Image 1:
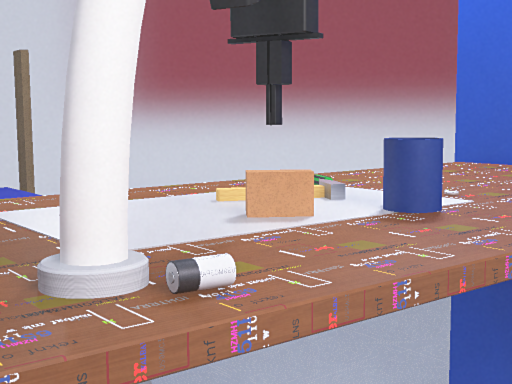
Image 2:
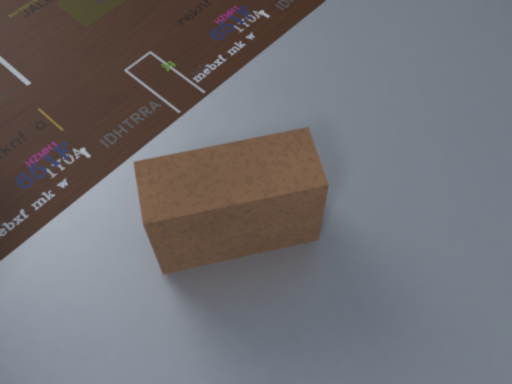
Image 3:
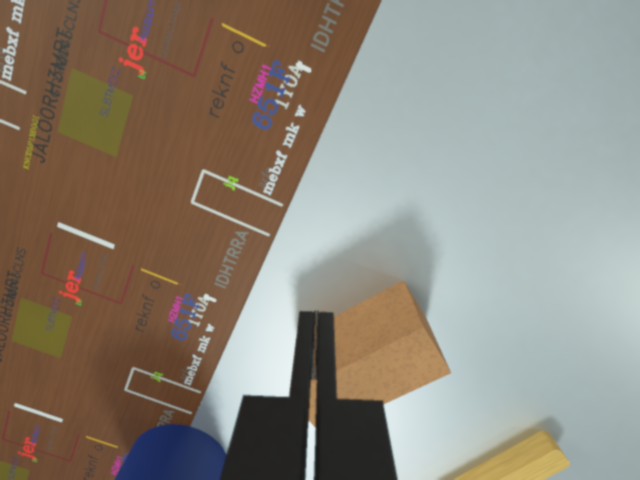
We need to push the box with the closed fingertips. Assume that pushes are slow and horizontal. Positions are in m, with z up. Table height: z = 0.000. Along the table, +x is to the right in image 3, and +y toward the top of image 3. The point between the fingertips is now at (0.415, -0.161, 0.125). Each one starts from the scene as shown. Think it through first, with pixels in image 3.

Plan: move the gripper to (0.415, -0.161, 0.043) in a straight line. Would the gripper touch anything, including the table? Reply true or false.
Path of the gripper's tip: (315, 332) to (318, 252)
Height above the table: 0.125 m to 0.043 m
Nothing is in the way.
Answer: false

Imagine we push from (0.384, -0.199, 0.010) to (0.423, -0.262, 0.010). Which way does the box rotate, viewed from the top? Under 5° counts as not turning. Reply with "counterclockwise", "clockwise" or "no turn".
Center of mass: (364, 352)
Path: (273, 286) to (330, 364)
Looking along the push, its line passes 0.032 m right of the center of mass.
Pushing on the right turns it counterclockwise.
Answer: counterclockwise

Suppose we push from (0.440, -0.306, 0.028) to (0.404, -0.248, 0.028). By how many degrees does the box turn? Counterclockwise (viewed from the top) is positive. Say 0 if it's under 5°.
Center of mass: (364, 352)
Path: (353, 429) to (302, 362)
Looking along the push, its line passes 0.040 m left of the center of mass.
Pushing on the left turns it clockwise.
Answer: -40

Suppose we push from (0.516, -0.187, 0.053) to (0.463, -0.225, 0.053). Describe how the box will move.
Center of mass: (364, 352)
Path: (496, 302) to (397, 358)
The line of the push goes through the center of mass.
That leaves almost no lever to turn it.
Answer: It slides along with almost no turn.

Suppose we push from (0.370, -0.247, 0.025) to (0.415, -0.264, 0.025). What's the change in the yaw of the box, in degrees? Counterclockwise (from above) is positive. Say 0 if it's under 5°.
Center of mass: (364, 352)
Path: (253, 357) to (318, 379)
Looking along the push, its line passes 0.035 m right of the center of mass.
Pushing on the right turns it counterclockwise.
Answer: 19
